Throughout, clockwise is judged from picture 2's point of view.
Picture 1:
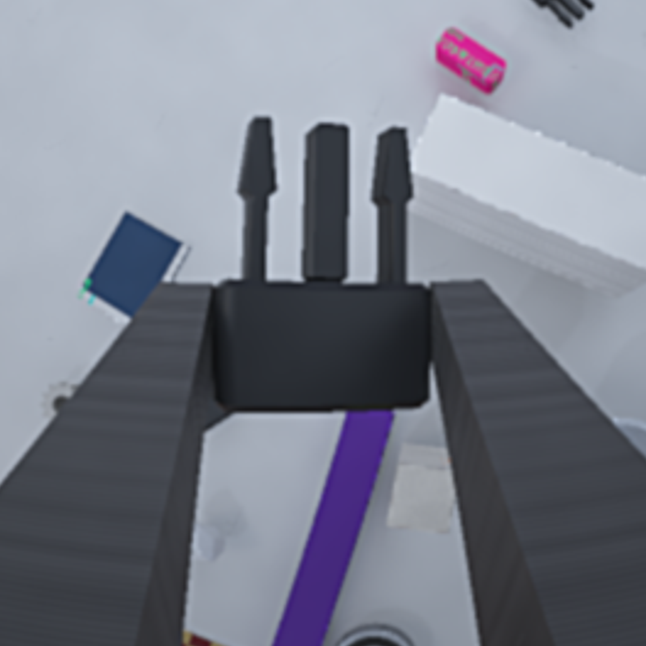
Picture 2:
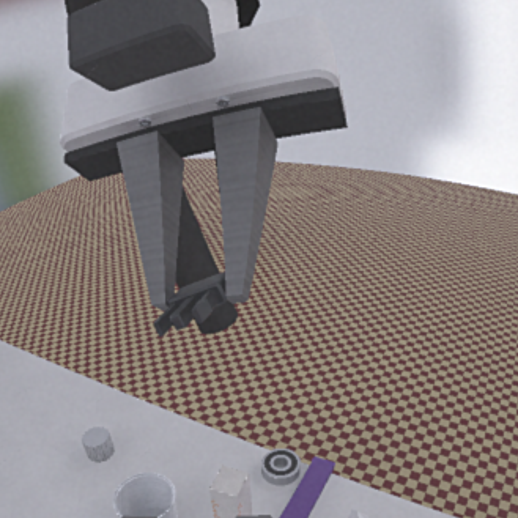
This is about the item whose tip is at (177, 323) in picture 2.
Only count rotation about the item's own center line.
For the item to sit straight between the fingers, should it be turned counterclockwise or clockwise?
Clockwise

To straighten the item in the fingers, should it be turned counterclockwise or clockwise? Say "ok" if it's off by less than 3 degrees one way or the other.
Clockwise
